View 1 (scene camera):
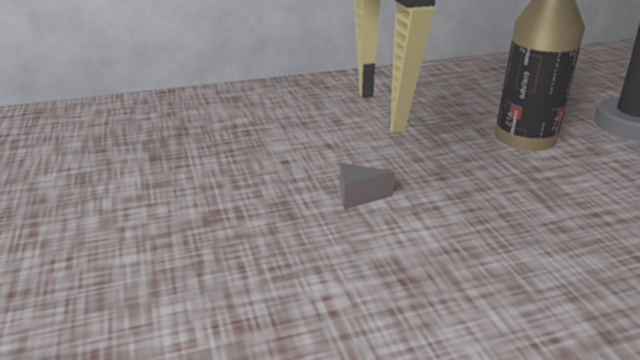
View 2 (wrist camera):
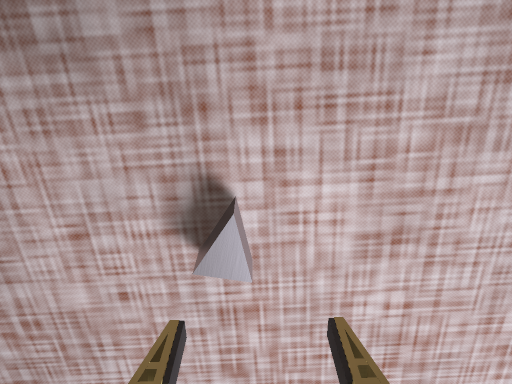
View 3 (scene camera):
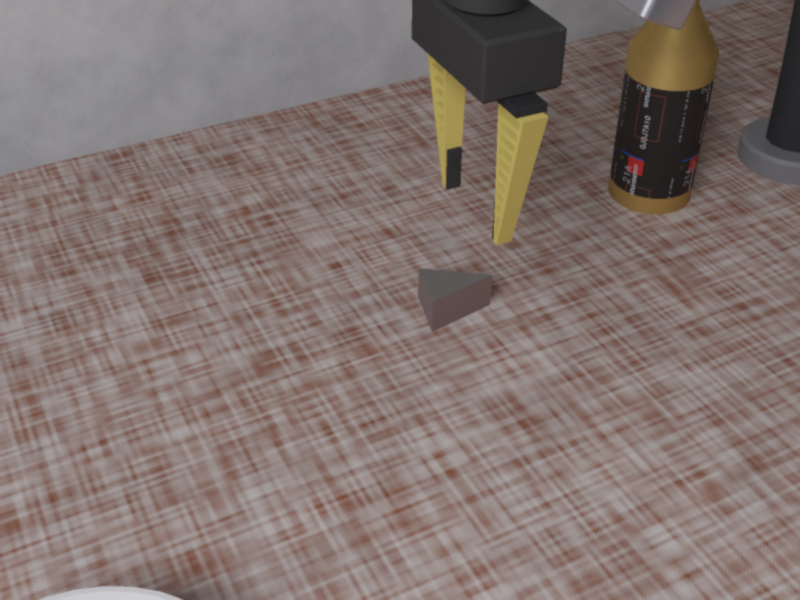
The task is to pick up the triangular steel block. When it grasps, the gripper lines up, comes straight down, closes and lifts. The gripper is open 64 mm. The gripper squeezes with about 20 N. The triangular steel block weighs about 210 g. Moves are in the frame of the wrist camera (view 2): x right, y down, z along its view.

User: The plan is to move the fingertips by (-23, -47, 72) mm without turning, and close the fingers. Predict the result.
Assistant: It's held firmly, and lifts cleanly.

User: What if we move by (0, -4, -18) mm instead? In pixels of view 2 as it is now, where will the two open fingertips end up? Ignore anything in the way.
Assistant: (176, 337) and (336, 334)

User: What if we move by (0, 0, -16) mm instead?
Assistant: (177, 344) and (335, 342)
